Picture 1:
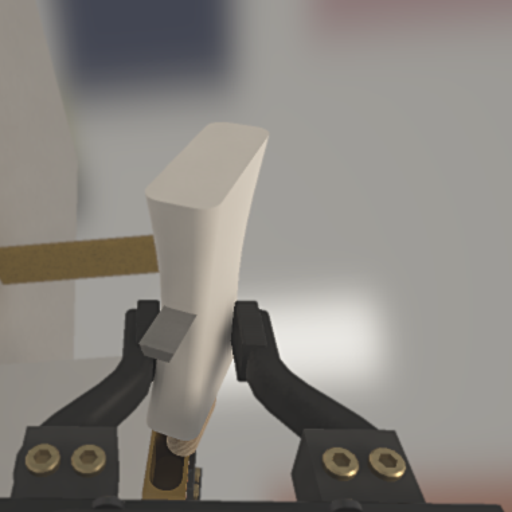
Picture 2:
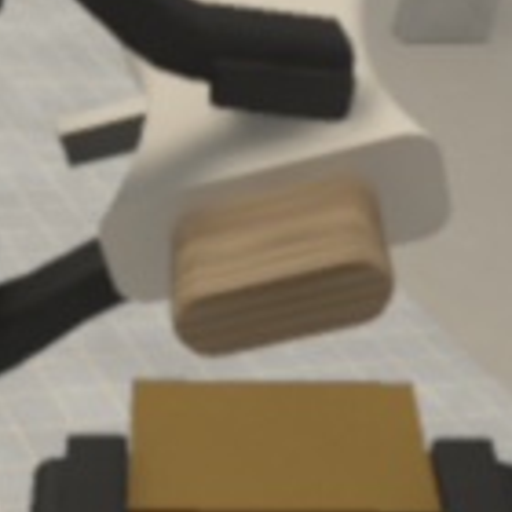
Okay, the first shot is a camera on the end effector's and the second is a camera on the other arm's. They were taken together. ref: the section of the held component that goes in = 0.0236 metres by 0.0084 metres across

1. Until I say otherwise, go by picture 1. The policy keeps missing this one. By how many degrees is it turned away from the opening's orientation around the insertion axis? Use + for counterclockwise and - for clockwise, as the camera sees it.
-16°
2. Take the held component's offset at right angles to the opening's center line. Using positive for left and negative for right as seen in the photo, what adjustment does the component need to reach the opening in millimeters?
+6.2 mm
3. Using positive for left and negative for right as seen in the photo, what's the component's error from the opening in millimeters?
-6.2 mm
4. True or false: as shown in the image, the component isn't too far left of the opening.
True
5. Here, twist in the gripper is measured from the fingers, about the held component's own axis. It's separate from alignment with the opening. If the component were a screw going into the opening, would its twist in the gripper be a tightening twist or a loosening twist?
It would be a tightening twist of 23 degrees.
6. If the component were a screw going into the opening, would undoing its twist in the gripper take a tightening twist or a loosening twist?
It would take a loosening twist of 23 degrees.
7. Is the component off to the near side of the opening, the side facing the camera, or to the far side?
far
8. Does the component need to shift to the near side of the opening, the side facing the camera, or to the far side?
near
